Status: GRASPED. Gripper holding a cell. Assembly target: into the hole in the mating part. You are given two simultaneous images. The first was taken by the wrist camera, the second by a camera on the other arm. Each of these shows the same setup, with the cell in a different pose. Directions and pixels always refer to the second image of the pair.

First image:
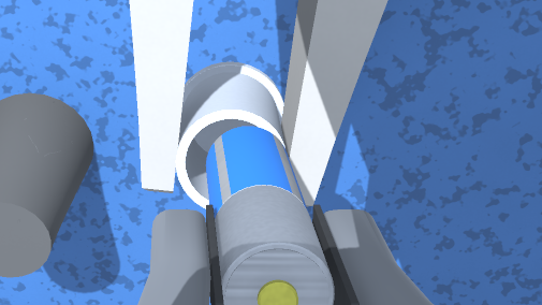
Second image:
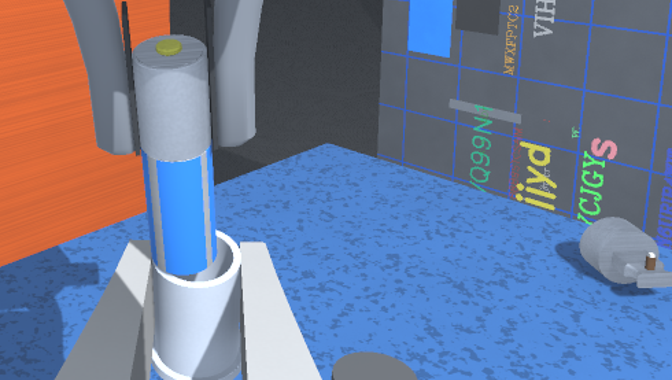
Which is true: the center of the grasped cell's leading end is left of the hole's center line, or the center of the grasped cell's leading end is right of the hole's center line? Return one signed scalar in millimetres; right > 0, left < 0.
-2.7

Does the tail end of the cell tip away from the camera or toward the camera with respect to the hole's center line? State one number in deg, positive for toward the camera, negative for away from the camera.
0

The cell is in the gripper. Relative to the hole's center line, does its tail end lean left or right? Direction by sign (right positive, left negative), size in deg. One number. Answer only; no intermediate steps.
-3

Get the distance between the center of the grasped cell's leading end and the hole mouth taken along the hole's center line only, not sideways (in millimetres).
0.9 mm

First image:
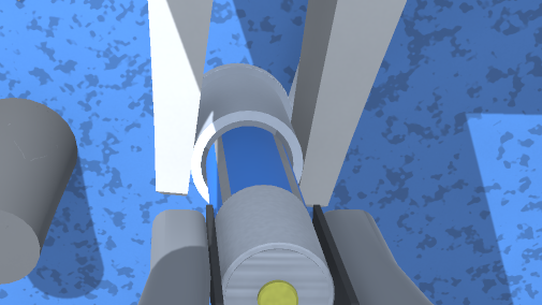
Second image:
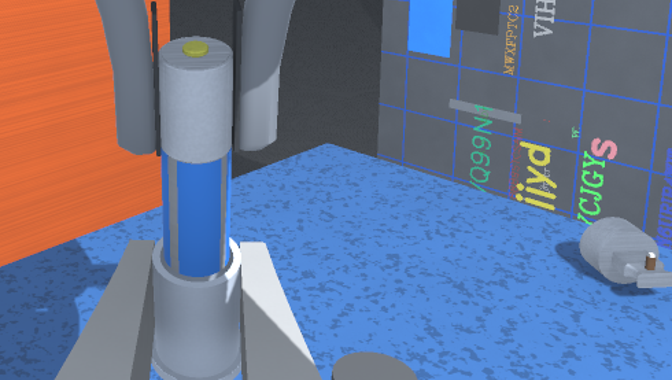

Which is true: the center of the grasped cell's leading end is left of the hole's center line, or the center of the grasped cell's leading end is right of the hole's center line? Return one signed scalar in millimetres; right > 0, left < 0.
0.0

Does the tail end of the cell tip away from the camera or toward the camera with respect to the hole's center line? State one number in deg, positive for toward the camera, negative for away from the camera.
0

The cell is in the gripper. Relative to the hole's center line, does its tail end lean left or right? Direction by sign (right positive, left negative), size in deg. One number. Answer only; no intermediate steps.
0

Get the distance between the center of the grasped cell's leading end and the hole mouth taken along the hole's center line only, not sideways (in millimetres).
0.1 mm

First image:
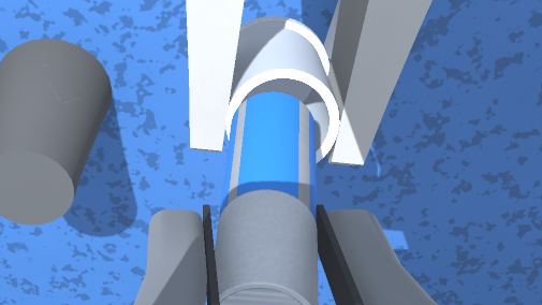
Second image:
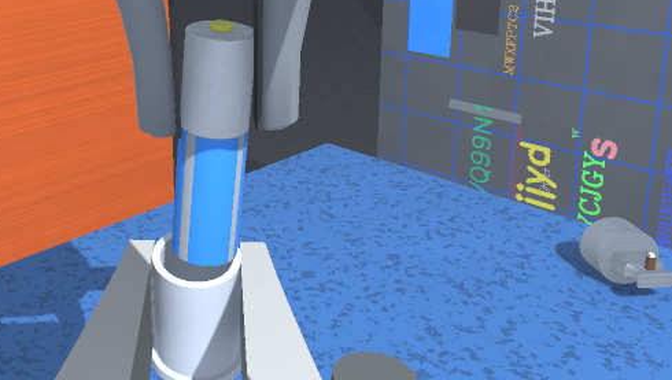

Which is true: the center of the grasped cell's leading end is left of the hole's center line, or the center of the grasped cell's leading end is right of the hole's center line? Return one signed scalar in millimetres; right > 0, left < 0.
+1.6

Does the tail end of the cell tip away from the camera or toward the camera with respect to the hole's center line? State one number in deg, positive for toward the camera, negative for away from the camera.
-10

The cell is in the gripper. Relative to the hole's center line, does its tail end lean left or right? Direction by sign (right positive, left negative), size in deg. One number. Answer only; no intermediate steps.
+4

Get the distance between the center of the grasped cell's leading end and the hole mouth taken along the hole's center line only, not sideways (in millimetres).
1.3 mm

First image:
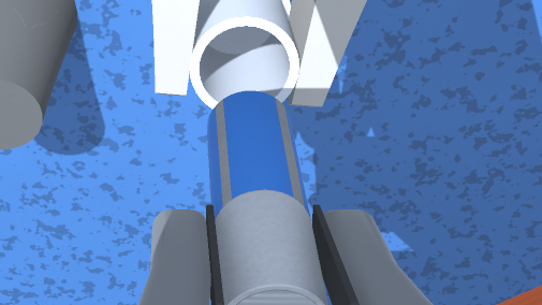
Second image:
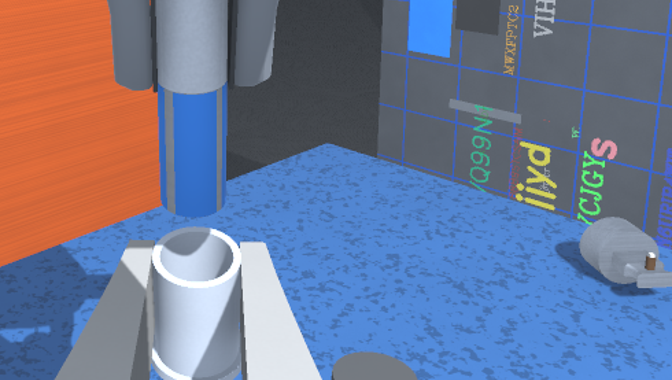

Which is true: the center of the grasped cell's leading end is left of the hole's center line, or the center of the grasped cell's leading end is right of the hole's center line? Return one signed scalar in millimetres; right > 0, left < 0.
-0.7

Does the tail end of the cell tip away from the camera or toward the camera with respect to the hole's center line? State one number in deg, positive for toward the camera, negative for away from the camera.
-4

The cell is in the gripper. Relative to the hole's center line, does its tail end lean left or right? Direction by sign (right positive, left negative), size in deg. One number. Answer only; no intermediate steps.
0

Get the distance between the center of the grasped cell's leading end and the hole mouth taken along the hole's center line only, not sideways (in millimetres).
10.4 mm

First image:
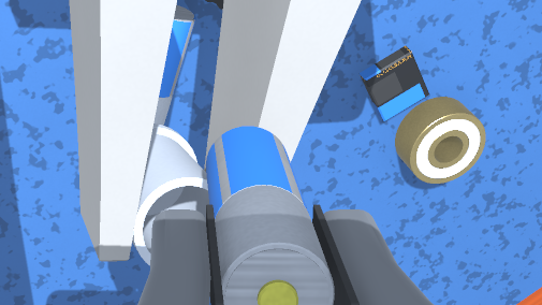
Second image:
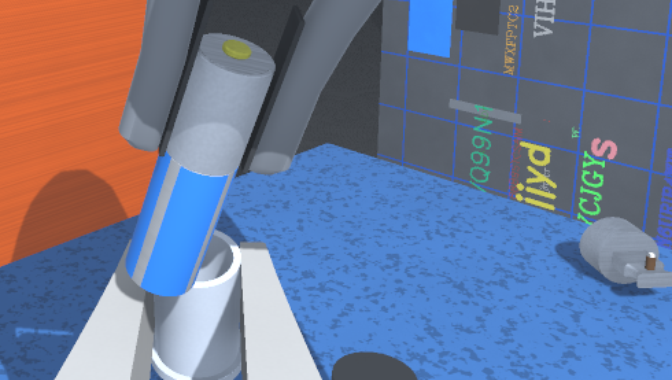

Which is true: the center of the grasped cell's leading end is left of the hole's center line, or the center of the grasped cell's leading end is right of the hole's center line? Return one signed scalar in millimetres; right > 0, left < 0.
-7.6

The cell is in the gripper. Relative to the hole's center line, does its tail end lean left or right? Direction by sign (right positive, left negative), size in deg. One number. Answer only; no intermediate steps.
+16

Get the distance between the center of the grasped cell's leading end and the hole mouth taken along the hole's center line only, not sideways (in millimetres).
9.6 mm

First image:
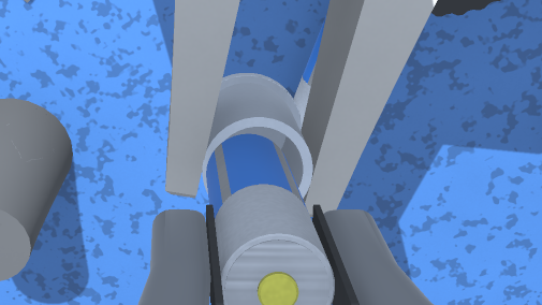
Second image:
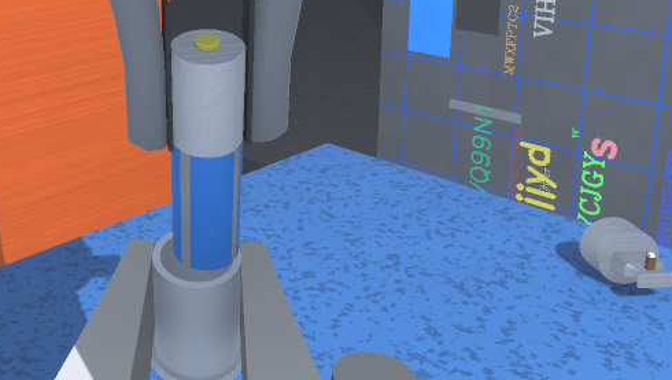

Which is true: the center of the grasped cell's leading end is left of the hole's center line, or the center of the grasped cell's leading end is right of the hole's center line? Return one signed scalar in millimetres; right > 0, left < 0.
+2.0

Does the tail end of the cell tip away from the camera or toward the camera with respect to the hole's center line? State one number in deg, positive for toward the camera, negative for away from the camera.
+2

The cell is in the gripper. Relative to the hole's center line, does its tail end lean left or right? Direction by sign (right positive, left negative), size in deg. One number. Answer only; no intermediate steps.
0

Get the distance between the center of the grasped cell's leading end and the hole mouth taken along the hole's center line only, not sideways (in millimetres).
2.2 mm
